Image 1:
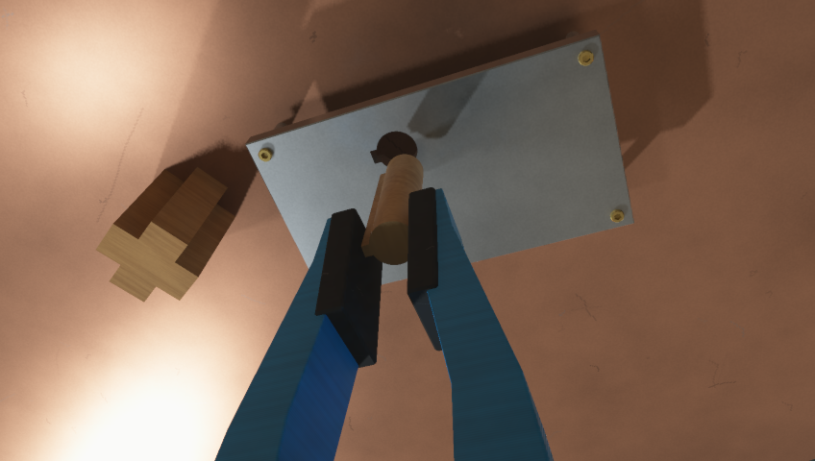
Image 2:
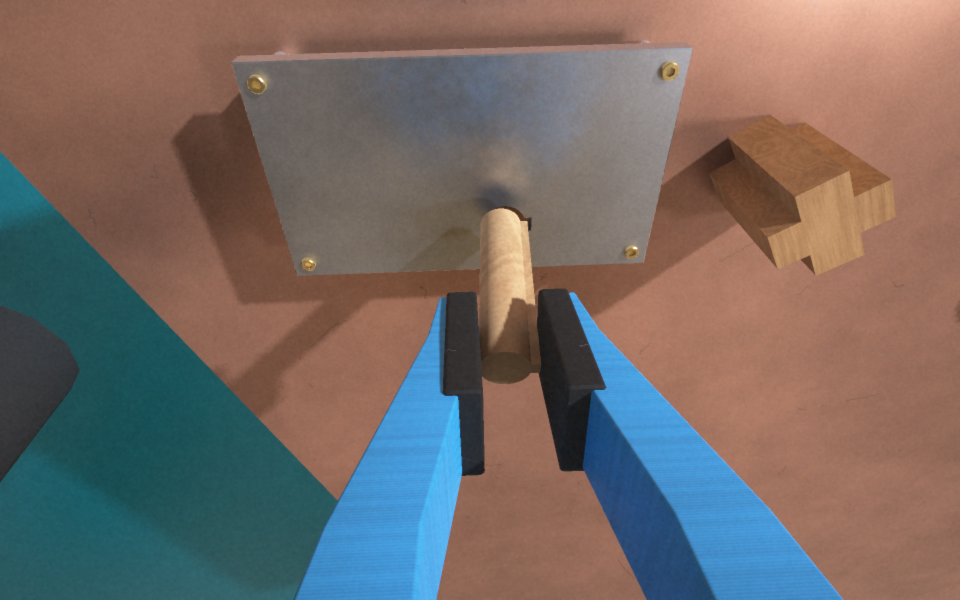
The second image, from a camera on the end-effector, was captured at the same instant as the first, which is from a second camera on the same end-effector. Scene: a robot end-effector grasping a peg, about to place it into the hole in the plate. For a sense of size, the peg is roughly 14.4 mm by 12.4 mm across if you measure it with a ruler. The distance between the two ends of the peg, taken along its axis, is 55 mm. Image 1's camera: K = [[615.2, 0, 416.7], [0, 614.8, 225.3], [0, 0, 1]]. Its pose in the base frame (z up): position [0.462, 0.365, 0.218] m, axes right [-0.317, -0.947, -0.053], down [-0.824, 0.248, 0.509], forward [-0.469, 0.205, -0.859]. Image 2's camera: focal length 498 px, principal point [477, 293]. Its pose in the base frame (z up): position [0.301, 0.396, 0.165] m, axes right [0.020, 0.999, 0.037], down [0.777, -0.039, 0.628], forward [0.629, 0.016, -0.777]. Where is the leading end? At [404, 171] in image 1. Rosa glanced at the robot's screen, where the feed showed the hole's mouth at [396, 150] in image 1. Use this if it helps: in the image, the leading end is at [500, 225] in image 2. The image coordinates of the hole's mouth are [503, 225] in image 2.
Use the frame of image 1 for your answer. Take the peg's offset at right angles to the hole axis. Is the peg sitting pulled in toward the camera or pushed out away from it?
Pushed out away from the camera, 3.5 mm.

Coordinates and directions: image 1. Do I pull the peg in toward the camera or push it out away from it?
Pull it in toward the camera, 3.5 mm.

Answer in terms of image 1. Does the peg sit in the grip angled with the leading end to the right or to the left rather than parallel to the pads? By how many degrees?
3° left

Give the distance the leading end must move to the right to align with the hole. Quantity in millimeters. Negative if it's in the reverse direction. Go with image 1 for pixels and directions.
-4.0

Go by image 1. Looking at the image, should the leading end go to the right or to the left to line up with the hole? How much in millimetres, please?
4.0 mm left

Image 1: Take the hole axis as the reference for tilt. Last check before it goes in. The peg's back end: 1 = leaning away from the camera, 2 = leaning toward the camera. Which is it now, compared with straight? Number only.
2

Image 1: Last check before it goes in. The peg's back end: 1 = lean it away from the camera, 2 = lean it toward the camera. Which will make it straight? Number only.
1
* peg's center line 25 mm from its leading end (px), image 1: [400, 199]
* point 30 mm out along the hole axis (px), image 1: [388, 190]
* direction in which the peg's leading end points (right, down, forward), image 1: [0.04, -0.41, 0.91]
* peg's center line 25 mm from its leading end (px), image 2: [502, 280]
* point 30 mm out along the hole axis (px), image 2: [512, 280]
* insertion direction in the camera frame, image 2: [-0.04, -0.63, 0.78]
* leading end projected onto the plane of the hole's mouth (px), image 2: [498, 212]
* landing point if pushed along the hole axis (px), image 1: [406, 161]
